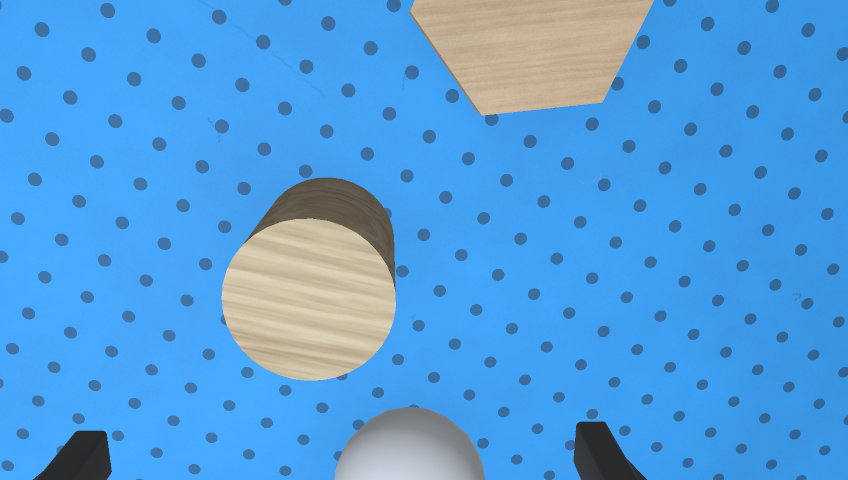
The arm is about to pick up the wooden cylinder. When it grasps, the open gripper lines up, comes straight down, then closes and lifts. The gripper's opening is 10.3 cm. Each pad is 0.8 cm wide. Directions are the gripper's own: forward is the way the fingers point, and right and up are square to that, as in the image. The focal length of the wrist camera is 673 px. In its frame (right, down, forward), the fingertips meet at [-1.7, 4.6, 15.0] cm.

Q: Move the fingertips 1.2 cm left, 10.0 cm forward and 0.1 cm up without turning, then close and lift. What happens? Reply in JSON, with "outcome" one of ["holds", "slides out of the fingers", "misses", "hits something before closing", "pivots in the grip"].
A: {"outcome": "holds"}

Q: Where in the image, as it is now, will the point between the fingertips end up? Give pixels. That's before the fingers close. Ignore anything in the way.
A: [329, 288]

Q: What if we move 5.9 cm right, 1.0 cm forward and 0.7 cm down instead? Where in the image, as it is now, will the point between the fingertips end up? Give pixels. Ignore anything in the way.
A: [593, 442]

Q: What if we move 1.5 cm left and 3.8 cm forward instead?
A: [301, 370]
